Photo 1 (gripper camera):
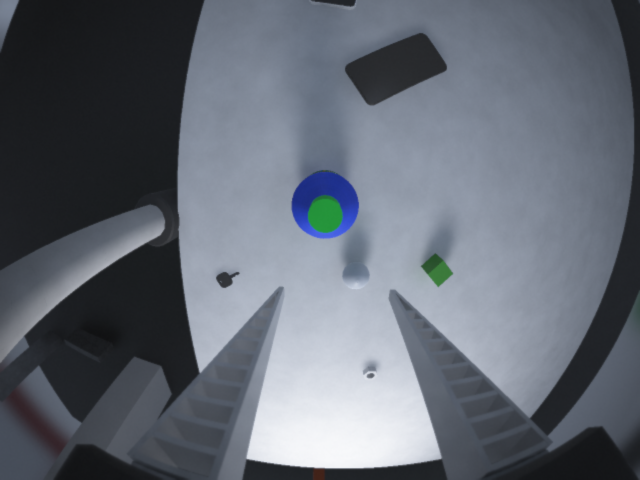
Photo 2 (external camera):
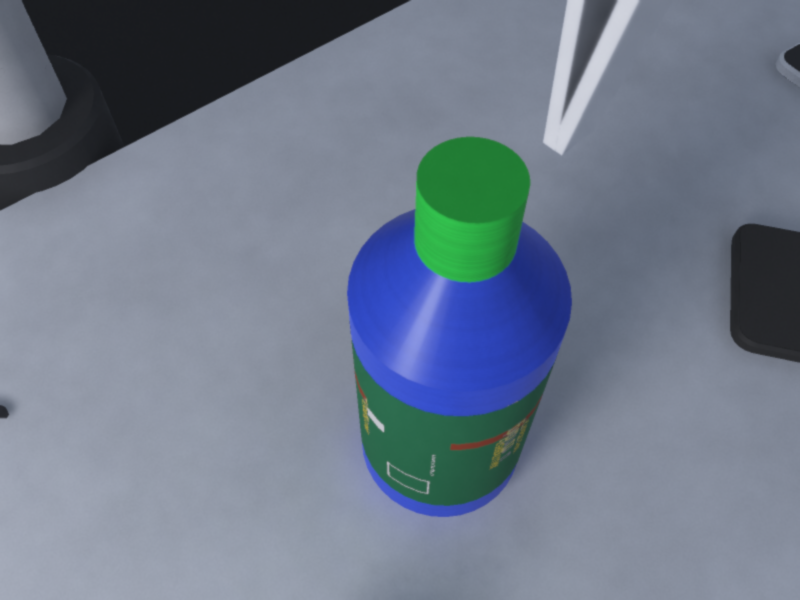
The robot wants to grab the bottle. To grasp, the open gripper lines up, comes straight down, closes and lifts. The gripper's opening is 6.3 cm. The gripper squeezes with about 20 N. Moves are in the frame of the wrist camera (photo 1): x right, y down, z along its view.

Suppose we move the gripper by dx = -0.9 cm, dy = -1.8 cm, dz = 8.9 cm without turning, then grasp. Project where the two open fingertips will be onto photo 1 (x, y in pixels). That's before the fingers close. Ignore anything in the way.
(287, 253) and (355, 255)

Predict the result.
The fingers miss it, and close on air.
